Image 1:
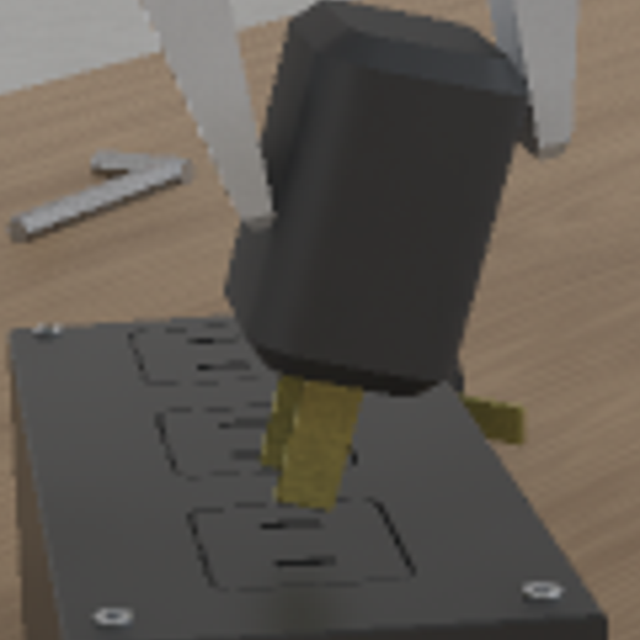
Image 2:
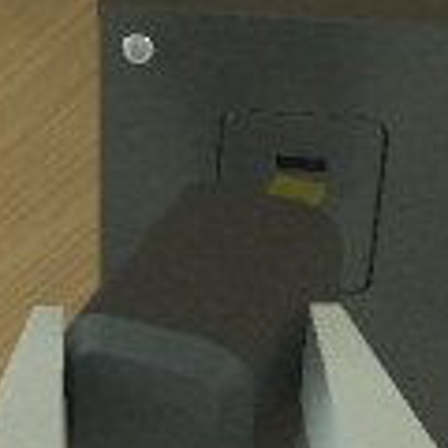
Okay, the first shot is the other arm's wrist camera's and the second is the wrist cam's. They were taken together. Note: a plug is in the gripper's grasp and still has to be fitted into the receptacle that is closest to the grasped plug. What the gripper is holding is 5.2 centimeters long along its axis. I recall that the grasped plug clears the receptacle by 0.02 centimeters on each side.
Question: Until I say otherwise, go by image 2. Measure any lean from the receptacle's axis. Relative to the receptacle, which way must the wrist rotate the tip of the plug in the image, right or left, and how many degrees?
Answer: Left, 15 degrees
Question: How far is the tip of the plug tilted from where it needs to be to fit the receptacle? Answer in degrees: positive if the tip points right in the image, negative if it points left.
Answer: +15°
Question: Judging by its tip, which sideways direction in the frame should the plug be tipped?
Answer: Left
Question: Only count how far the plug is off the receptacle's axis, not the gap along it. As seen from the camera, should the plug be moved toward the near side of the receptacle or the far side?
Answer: far
